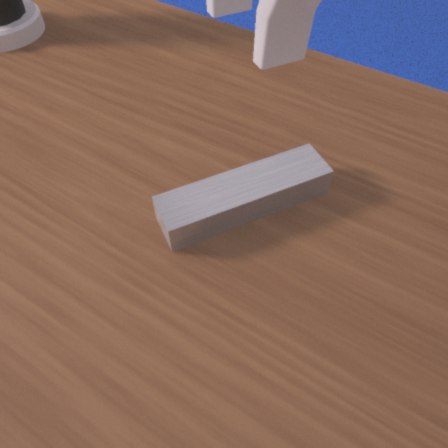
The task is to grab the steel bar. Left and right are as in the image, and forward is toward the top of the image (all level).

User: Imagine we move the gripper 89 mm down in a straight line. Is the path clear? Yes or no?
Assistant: Yes
